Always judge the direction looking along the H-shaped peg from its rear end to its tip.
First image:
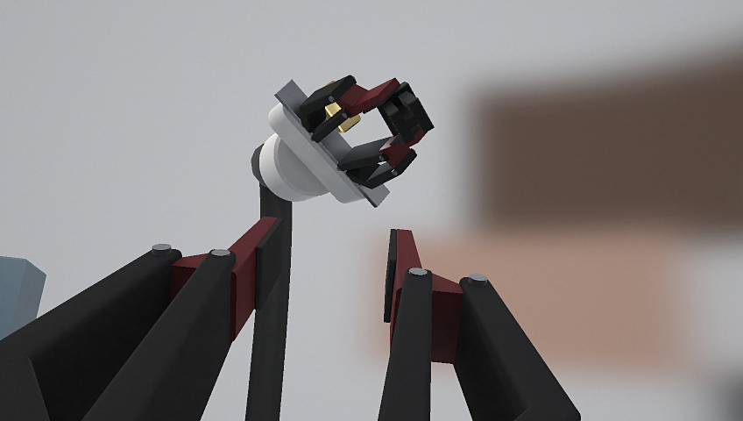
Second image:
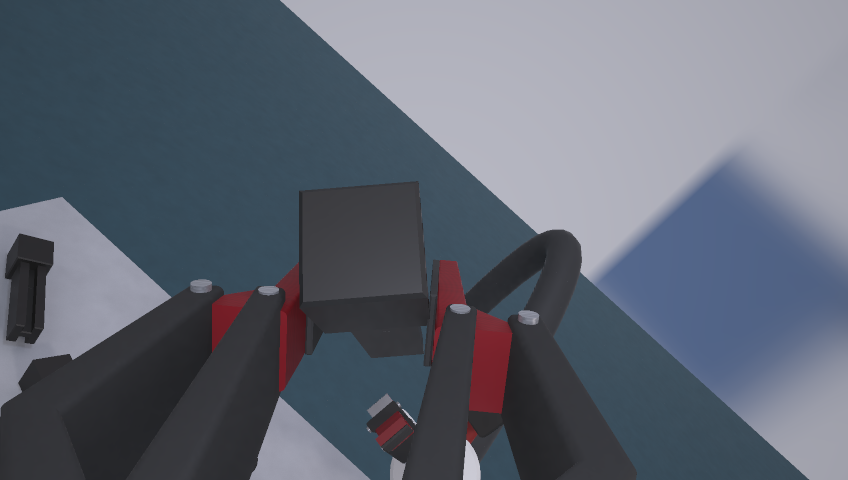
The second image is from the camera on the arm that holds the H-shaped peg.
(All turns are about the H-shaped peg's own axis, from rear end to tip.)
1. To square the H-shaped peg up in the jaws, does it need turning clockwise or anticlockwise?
Clockwise
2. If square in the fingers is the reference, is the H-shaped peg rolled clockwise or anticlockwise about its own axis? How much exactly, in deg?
10° anticlockwise
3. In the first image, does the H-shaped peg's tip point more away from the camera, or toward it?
Toward
